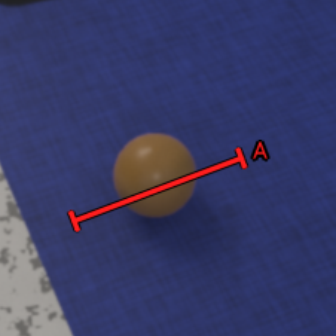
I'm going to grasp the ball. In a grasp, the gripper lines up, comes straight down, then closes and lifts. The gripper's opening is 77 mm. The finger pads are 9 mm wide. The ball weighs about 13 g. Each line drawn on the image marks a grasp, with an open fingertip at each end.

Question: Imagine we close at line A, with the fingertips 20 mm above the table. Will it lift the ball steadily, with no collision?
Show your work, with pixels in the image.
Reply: Open fingertips: (74, 221) and (241, 158)
Way in: clear.
The fingers overlap it by 14 mm from their tips.
Width at the pads: 31 mm
Once gripped, the pads press on it about 20° from head-on.
Weight: about 13 g
Center of mass: (154, 175), 9 mm horizontally from the middle of where it's gripped
The pads can hold that.
Answer: Yes
